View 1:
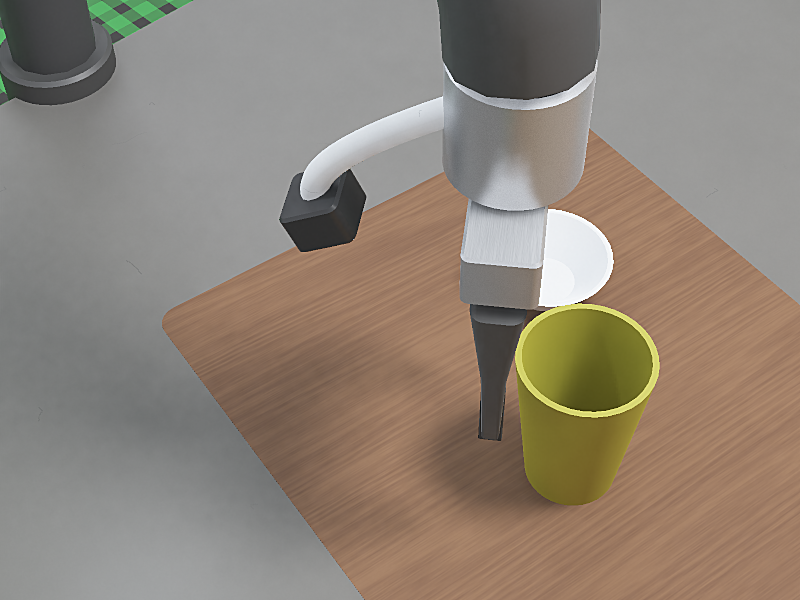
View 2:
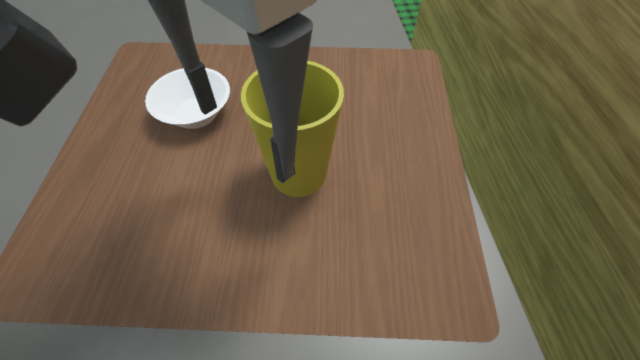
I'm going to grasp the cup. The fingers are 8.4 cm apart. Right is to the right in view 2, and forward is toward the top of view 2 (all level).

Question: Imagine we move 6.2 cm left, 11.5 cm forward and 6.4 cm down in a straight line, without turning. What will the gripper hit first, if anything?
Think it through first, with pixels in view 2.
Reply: Path of the gripper's tip: (245, 140) to (209, 97)
Height above the table: 8.7 cm to 2.4 cm
After 2.8 cm, a finger hits the cup at (272, 127).
Answer: The cup
